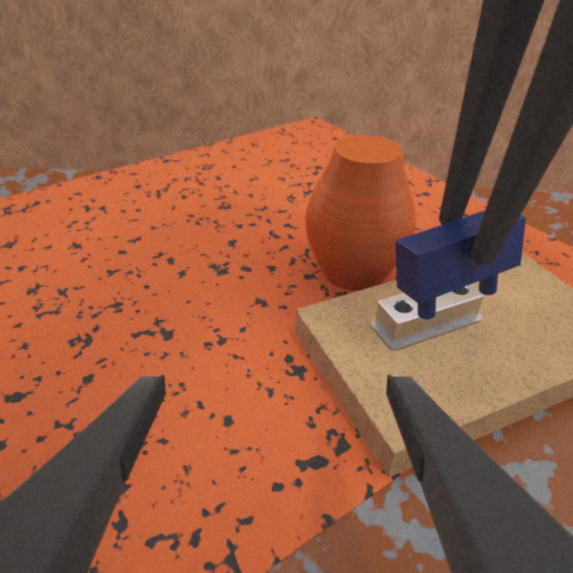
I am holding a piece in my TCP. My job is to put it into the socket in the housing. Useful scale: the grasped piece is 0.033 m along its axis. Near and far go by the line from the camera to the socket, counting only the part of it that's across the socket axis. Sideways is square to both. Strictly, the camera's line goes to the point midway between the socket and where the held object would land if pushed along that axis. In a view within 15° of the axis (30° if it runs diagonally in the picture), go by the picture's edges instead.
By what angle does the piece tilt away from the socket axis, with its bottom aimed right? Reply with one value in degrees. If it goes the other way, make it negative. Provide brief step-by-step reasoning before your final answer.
Bottom at (457, 303)
30 mm back along its center line: (460, 235)
If it were straight, that would be at (475, 240)
The difference has a component of 15.8 px left
At about 2.89 px/mm, that's 15.8 / 2.89 = 5.5 mm
Its back end leans asin(5.5 / 30) = 11° that way, so its bottom points right
Final answer: +11
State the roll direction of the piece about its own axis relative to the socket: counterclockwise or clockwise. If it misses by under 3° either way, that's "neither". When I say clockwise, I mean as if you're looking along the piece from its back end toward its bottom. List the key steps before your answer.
Across its bottom, its midline runs from (419, 318) to (494, 289)
Matched to the socket, that would run from (419, 318) to (493, 288)
So it's rolled about 0°
Final answer: neither
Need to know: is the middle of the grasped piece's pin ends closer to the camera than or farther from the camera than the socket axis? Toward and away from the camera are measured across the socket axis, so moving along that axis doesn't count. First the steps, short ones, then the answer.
Bottom at (457, 303), socket at (431, 297)
Gap along the axis ≈ 10.0 mm
Pushed straight in, it lands at (452, 321)
Its miss has a component of 18.3 px closer to the camera
Scale that way ≈ 1.5 px/mm
Offset = 18.3 / 1.5 = 12.2 mm
Final answer: closer
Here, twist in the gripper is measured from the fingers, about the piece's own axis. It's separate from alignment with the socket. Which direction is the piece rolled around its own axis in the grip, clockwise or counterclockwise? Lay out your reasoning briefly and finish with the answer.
Across its bottom, its midline runs from (419, 318) to (494, 289)
Square in the fingers, that would run from (416, 315) to (498, 291)
So it's rolled about 8° counterclockwise
Final answer: counterclockwise
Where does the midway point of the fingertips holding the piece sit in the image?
(463, 242)
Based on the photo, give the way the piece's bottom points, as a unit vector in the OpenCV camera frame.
[0.14, 0.85, 0.51]
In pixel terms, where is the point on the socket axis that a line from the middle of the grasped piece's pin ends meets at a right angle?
(436, 279)
